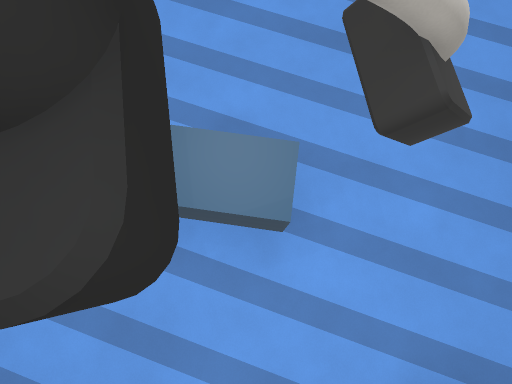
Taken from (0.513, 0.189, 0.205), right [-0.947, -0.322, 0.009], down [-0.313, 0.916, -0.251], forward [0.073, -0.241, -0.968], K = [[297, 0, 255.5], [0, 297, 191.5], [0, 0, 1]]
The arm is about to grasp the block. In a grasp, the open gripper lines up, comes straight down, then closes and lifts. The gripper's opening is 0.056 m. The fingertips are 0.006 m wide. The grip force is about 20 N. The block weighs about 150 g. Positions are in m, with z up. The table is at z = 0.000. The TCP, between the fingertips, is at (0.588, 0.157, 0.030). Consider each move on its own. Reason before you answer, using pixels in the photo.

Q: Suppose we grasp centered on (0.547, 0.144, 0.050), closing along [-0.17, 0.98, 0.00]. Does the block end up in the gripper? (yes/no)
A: Open fingertips: (212, 218) and (231, 122)
Their height above the table: 0.050 m
Way in: clear.
Between the pads: nothing. They close 0.005 m short of it.
Answer: no

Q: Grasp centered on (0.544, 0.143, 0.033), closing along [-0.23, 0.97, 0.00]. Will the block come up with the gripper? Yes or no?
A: Open fingertips: (224, 223) and (234, 134)
Their height above the table: 0.033 m
Way in: clear.
The fingers overlap it by 0.012 m from their tips.
Width at the pads: 0.046 m
Once gripped, the pads press on it head-on.
Weight: about 150 g
Center of mass: (231, 182), 0.000 m horizontally from the middle of where it's gripped
The pads can hold that.
Answer: Yes

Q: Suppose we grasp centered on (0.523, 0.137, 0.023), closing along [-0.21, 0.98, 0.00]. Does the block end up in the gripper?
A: Open fingertips: (261, 227) and (270, 143)
Their height above the table: 0.023 m
Way in: clear.
The fingers overlap it by 0.022 m from their tips.
Width at the pads: 0.046 m
Once gripped, the pads press on it head-on.
Weight: about 150 g
Center of mass: (231, 182), 0.023 m horizontally from the middle of where it's gripped
The pads can hold that.
Answer: Yes.
